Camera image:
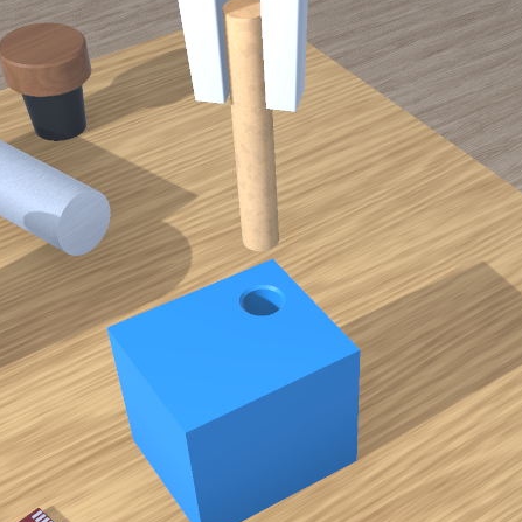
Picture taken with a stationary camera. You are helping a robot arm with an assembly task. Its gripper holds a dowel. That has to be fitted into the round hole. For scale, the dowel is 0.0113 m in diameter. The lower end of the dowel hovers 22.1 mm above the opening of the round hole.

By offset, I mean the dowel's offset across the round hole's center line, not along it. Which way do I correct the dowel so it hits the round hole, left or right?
left
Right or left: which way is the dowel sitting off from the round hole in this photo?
right
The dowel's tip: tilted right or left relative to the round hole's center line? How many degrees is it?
0°
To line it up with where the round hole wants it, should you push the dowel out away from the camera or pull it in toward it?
Pull in
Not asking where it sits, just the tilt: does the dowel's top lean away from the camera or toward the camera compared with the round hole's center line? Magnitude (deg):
0°
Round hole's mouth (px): (262, 300)
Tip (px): (260, 239)
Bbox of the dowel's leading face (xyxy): [242, 228, 278, 251]
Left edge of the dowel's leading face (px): (242, 240)
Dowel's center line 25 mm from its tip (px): (256, 171)
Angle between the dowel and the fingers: 0°
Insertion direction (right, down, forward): [-0.02, 0.66, 0.75]
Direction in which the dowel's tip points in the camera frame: [-0.02, 0.66, 0.75]
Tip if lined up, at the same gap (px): (258, 246)
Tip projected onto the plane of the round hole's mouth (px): (264, 293)
